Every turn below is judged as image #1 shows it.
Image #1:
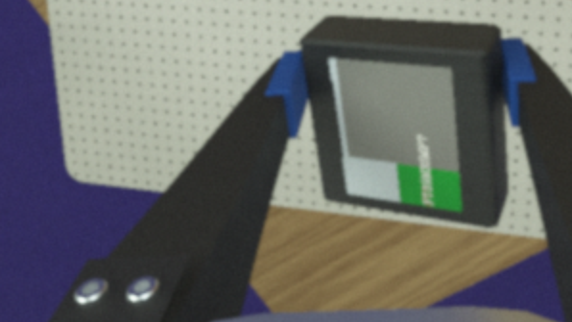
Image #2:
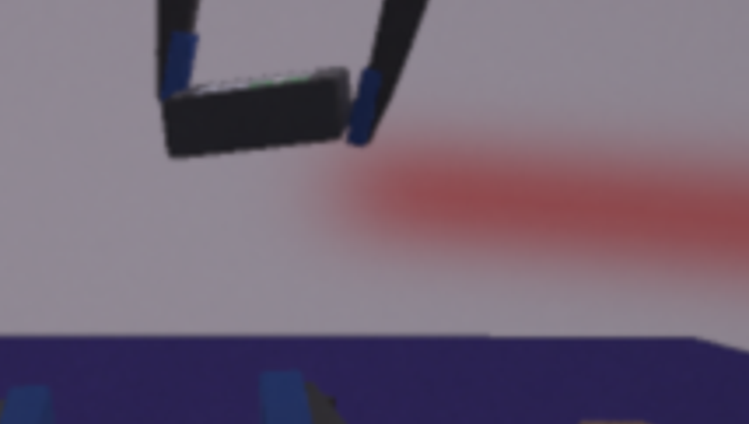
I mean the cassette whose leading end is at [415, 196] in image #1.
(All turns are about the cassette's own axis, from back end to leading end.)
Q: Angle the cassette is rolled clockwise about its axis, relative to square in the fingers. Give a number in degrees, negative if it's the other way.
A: 18

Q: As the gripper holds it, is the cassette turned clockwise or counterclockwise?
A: clockwise
